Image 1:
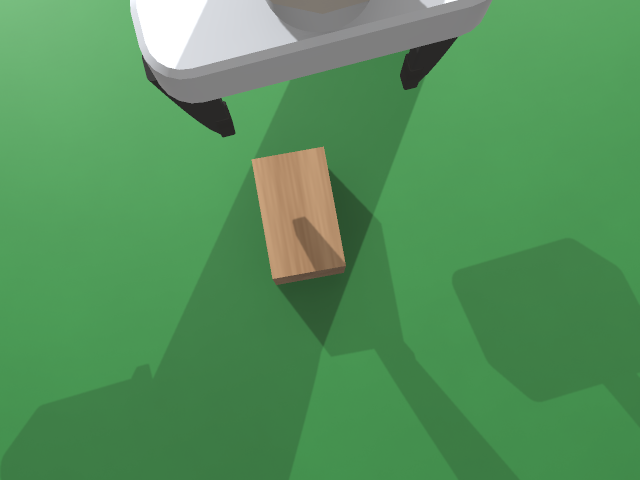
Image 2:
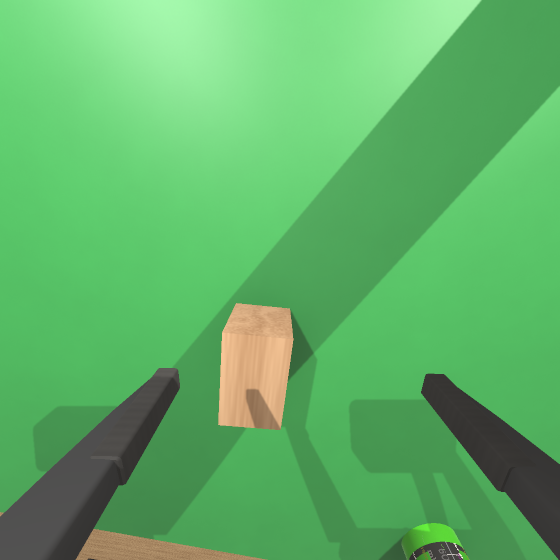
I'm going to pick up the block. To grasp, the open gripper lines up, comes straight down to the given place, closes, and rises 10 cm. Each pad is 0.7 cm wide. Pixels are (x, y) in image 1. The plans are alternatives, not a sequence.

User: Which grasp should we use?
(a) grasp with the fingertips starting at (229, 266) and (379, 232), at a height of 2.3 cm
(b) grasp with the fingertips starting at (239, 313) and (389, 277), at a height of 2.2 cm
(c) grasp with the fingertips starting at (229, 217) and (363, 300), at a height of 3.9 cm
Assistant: (a)

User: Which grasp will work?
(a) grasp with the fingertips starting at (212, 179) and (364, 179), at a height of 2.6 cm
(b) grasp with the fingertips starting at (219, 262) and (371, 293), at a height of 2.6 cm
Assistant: (a)

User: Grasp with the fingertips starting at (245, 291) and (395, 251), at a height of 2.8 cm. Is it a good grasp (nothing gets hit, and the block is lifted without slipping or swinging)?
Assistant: Yes

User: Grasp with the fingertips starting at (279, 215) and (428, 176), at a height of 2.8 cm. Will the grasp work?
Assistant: No

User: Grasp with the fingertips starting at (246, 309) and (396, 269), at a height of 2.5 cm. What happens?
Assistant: The fingers miss it, and close on air.

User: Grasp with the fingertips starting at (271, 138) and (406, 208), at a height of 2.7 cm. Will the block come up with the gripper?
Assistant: No
